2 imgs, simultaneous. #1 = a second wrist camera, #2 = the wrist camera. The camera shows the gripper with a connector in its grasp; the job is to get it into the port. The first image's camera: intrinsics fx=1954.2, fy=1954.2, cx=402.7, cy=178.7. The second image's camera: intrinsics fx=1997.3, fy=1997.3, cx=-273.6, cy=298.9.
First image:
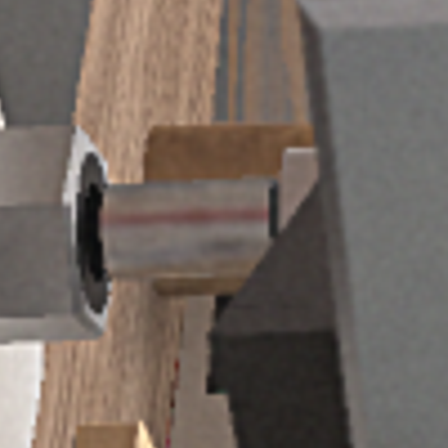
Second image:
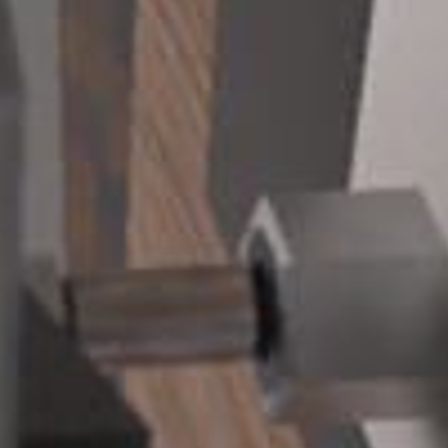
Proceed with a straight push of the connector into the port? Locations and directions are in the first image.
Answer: Yes. It's lined up and straight, so push it straight in.
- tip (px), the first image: (97, 233)
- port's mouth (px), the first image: (94, 233)
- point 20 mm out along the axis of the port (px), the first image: (446, 216)
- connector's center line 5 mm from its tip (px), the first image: (184, 229)
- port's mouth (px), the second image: (261, 311)
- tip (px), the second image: (258, 311)
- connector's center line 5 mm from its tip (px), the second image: (166, 317)
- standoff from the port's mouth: 0.2 mm
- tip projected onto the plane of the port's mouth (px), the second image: (261, 311)
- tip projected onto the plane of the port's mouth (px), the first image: (94, 233)
